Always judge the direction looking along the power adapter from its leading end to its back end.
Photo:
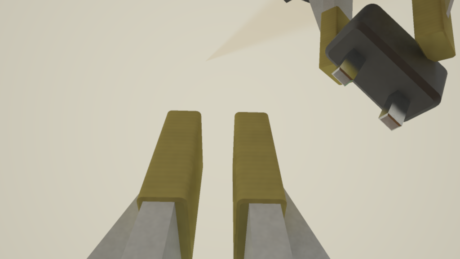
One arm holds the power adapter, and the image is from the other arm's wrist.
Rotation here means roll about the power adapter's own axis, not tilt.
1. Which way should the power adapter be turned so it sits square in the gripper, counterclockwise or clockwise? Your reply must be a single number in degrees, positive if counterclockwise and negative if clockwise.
-25
